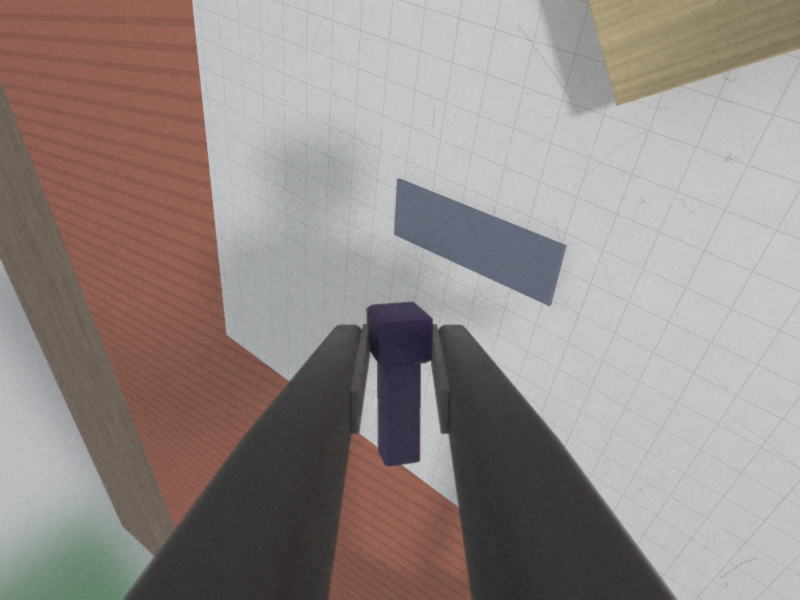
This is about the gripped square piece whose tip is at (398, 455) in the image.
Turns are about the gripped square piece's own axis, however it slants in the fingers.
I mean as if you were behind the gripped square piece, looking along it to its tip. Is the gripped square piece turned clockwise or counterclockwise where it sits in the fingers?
Counterclockwise
